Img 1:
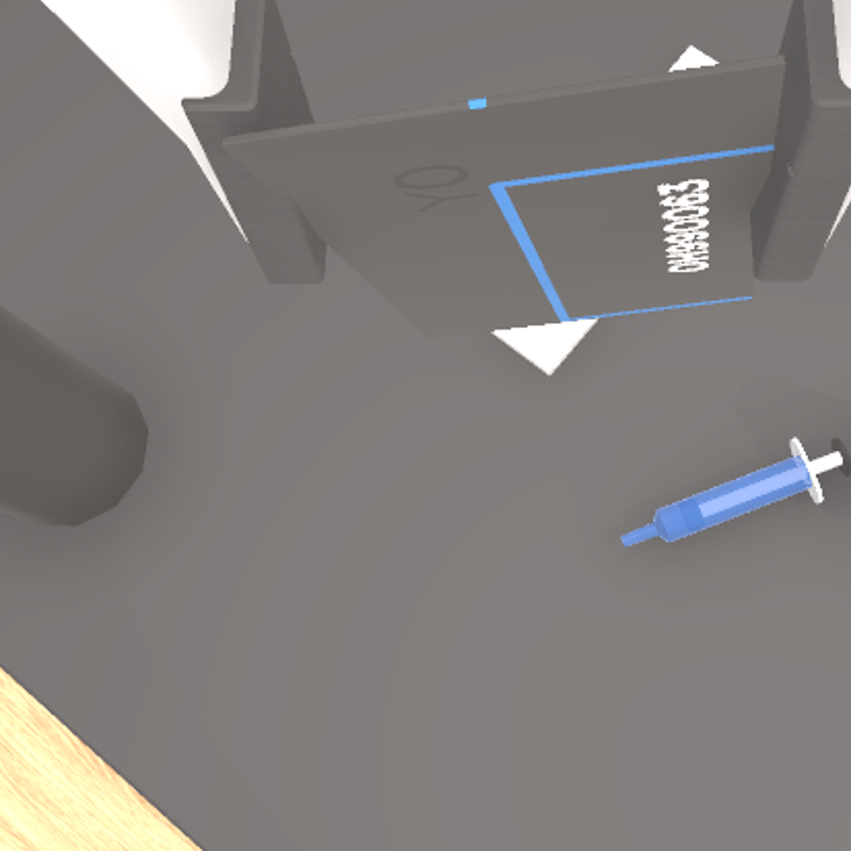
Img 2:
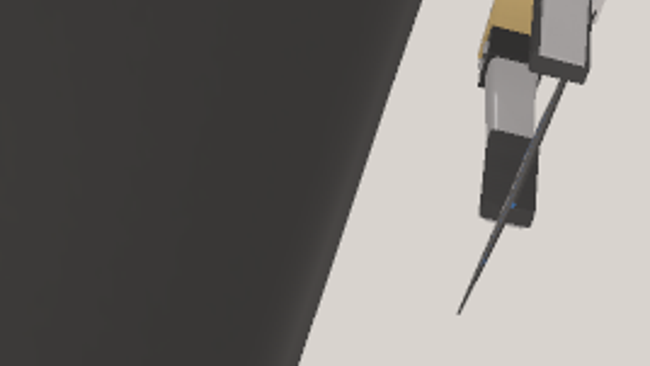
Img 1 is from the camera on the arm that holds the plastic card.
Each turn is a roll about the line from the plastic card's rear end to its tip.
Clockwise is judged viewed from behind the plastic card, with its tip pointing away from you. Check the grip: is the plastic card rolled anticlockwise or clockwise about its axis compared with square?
anticlockwise

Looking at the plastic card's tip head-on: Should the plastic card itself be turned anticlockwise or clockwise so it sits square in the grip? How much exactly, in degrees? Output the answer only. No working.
anticlockwise, 4.9°

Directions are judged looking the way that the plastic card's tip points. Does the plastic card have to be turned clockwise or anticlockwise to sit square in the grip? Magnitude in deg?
clockwise, 4.9°
